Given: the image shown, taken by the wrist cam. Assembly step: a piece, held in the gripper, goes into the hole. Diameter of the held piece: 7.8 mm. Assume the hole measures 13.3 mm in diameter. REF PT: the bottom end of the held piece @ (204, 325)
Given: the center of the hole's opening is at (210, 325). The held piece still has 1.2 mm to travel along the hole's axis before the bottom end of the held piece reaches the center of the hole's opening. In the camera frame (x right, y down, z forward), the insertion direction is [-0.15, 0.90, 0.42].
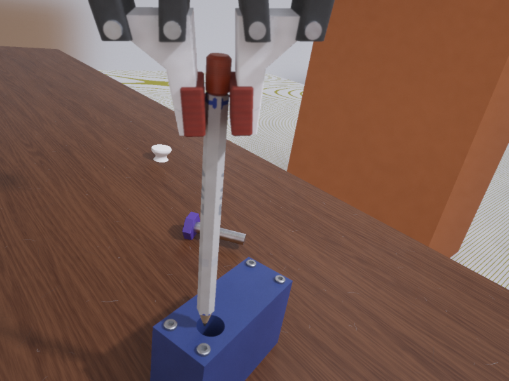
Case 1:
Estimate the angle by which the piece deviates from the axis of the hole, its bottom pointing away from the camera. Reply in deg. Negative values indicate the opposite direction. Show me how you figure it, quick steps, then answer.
Bottom at (204, 325)
50 mm back along its center line: (209, 238)
If it were straight, that would be at (216, 234)
The difference has a component of 4.6 px closer to the camera
At about 1.38 px/mm, that's 4.6 / 1.38 = 3.3 mm
Its top leans asin(3.3 / 50) = 4° that way, so its bottom points farther from the camera
So: 4
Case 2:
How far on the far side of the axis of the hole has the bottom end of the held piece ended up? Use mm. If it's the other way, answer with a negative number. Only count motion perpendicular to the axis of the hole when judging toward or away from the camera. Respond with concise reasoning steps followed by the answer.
Bottom at (204, 325), hole at (210, 325)
Gap along the axis ≈ 1.2 mm
Pushed straight in, it lands at (204, 327)
Its miss has a component of 2.4 px closer to the camera
Scale that way ≈ 1.67 px/mm
Offset = 2.4 / 1.67 = 1.4 mm
So: -1.4
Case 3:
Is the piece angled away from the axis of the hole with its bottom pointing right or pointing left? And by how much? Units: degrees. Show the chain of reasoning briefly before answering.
Bottom at (204, 325)
50 mm back along its center line: (209, 238)
If it were straight, that would be at (216, 234)
The difference has a component of 6.2 px left
At about 2.51 px/mm, that's 6.2 / 2.51 = 2.5 mm
Its top leans asin(2.5 / 50) = 3° that way, so its bottom points right
So: Right, 3°
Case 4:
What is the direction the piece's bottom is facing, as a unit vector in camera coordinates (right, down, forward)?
[-0.10, 0.87, 0.48]
